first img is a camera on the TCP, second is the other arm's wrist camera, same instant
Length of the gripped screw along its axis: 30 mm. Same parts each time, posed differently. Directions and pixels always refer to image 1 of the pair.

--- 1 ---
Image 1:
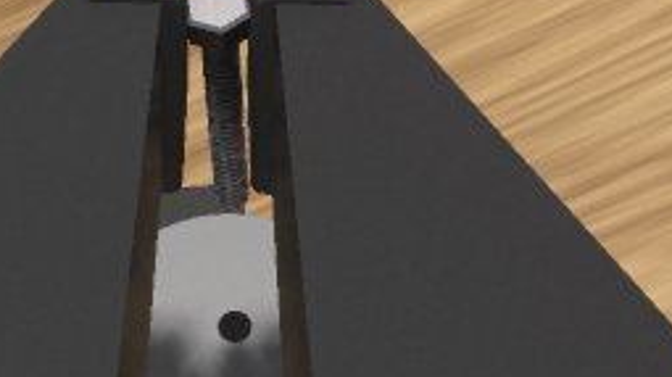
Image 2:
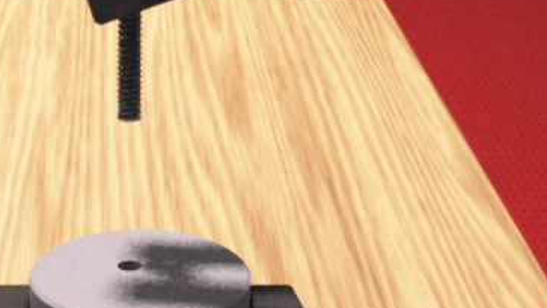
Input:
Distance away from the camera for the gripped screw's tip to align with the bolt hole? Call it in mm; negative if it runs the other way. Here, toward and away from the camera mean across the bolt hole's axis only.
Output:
0.0
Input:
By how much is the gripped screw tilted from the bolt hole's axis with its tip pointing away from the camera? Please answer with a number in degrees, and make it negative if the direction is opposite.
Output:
1

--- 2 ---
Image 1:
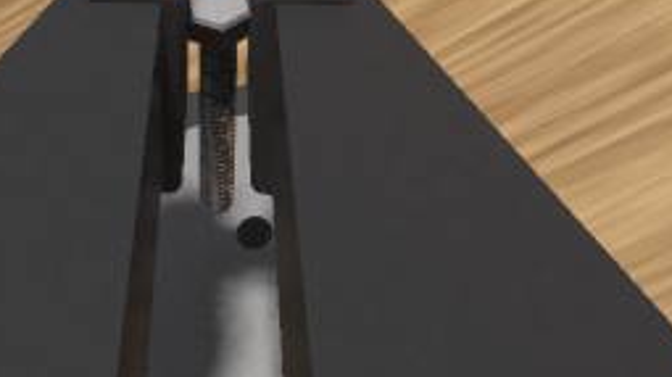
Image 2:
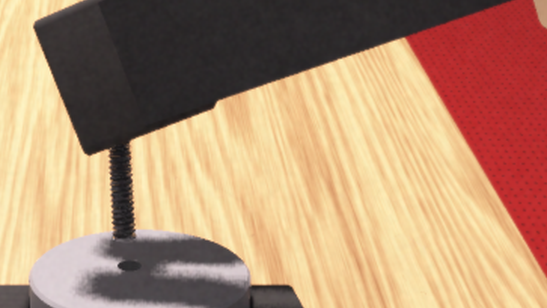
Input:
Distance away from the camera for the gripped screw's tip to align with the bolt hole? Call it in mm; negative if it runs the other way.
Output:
-0.9
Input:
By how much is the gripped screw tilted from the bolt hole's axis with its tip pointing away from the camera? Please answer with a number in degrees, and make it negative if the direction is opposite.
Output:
-3
